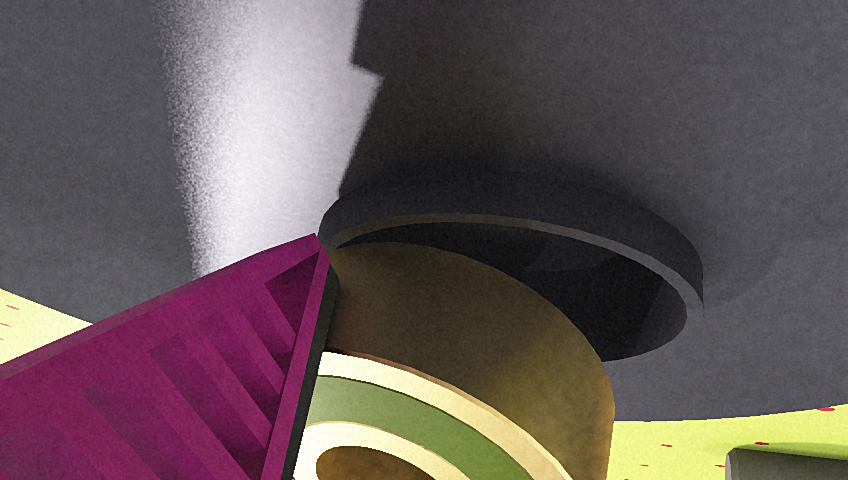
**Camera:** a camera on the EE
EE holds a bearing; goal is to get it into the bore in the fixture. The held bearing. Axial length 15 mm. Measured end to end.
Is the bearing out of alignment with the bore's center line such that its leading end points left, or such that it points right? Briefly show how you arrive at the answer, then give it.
Leading end at (433, 382)
10 mm back along its center line: (402, 455)
If it were straight, that would be at (418, 473)
The difference has a component of 16.4 px left
At about 9.38 px/mm, that's 16.4 / 9.38 = 1.7 mm
Its tail end leans asin(1.7 / 10) = 10° that way, so its leading end points right
=> Right

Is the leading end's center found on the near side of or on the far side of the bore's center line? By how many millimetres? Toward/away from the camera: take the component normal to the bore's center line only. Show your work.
Leading end at (433, 382), bore at (496, 309)
Gap along the axis ≈ 8.9 mm
Pushed straight in, it lands at (445, 311)
Its miss has a component of 9.7 px to the far side
Scale that way ≈ 2.95 px/mm
Offset = 9.7 / 2.95 = 3.3 mm
=> 3.3 mm to the far side

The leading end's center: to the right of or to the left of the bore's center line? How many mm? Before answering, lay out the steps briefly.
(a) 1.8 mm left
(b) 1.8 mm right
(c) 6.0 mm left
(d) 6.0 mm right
Leading end at (433, 382), bore at (496, 309)
Gap along the axis ≈ 8.9 mm
Pushed straight in, it lands at (445, 311)
Its miss has a component of 50.4 px left
Scale that way ≈ 8.4 px/mm
Offset = 50.4 / 8.4 = 6.0 mm
=> c

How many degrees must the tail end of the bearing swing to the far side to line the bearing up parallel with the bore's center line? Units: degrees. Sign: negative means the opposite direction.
+24
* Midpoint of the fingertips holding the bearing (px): (397, 429)
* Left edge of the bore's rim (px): (325, 283)
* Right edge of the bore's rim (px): (675, 336)
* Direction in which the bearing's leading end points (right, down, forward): [0.33, -0.59, 0.74]
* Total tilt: 26°
